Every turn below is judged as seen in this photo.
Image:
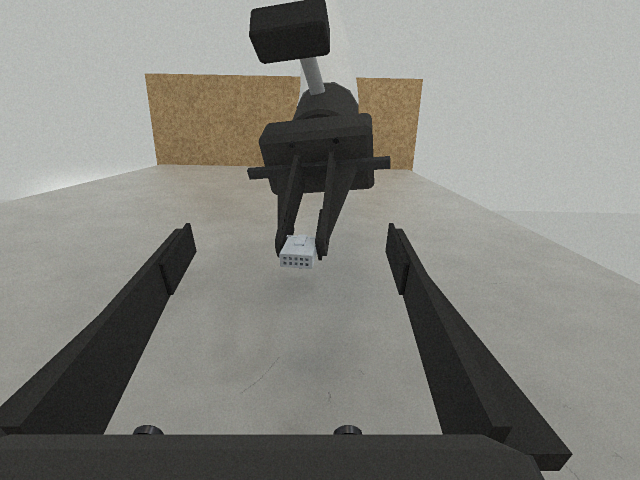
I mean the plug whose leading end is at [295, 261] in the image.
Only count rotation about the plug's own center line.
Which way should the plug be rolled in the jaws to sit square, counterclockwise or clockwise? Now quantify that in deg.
7 degrees counterclockwise

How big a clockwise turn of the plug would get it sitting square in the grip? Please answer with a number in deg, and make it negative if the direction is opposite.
-7
